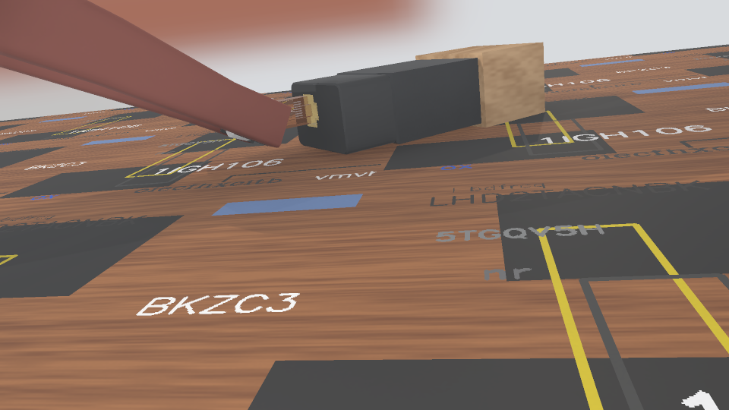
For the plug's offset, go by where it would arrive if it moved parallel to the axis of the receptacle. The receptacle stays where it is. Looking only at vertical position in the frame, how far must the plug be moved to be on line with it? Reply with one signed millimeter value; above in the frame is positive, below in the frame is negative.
-0.9 mm

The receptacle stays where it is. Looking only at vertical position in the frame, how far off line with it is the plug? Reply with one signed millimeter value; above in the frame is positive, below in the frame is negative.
+0.9 mm

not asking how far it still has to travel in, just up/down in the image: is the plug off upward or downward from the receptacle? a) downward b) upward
b
